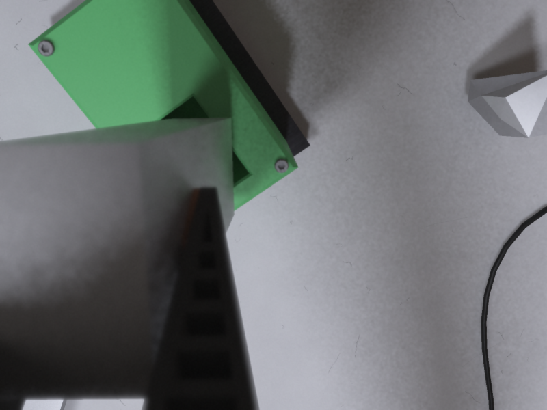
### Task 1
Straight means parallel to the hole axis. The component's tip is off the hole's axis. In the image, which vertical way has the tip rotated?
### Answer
Down
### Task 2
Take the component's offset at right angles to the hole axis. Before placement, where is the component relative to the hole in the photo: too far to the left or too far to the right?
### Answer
It's too far to the right.
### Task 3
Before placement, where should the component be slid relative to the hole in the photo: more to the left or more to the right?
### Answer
It should be slid more to the left.
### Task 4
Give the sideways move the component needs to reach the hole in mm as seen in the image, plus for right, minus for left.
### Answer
-2.4 mm
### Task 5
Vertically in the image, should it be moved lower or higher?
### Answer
Higher
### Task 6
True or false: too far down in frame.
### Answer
True
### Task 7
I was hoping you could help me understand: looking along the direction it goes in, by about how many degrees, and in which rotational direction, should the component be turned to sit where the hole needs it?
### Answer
34° counterclockwise
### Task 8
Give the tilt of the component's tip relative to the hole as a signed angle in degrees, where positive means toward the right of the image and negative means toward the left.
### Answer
+5°
